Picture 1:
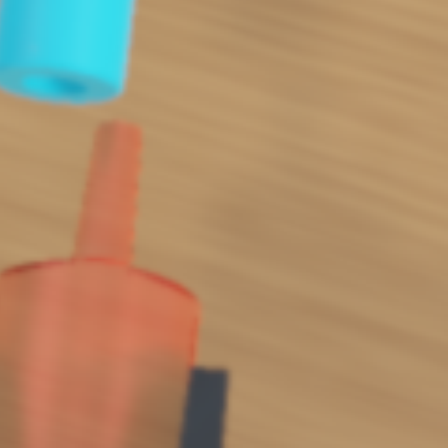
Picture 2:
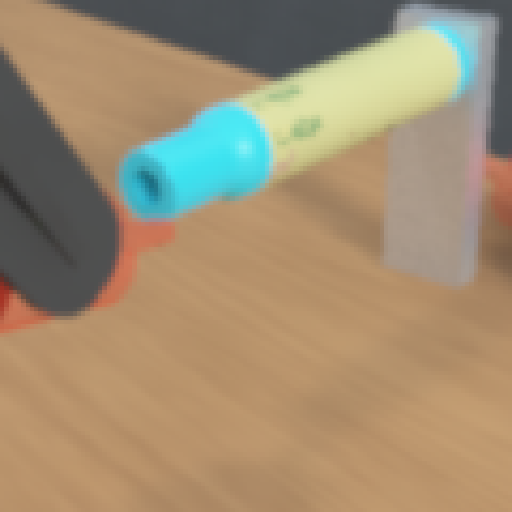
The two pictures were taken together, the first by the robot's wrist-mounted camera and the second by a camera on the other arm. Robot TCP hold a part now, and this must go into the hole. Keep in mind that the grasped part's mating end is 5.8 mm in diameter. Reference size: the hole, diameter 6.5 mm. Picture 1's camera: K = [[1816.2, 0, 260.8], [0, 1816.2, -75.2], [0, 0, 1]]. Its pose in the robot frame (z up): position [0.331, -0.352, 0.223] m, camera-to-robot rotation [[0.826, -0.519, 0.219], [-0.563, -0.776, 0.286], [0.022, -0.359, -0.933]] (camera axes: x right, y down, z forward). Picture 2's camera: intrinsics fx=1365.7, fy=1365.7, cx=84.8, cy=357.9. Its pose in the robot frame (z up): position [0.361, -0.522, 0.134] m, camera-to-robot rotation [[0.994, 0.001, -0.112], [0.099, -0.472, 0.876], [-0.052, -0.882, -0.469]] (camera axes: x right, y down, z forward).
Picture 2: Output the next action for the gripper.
Tilt the part's rear end 9° down in the image and 5° farther from the camera, pivoting on its tip. Shift the part 7.9 mm up in the image and 2.8 mm farther from the camera. Then guide it straight in.
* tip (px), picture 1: (119, 130)
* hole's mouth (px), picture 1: (55, 85)
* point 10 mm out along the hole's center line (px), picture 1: (42, 184)
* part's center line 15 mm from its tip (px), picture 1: (100, 271)
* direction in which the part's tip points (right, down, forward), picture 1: [0.08, -0.85, 0.52]
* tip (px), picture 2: (164, 230)
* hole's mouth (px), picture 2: (146, 187)
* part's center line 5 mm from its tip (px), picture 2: (145, 234)
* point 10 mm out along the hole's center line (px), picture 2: (105, 205)
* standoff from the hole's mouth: 2.5 mm
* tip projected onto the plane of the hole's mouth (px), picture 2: (174, 225)
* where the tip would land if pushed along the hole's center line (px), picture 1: (122, 106)
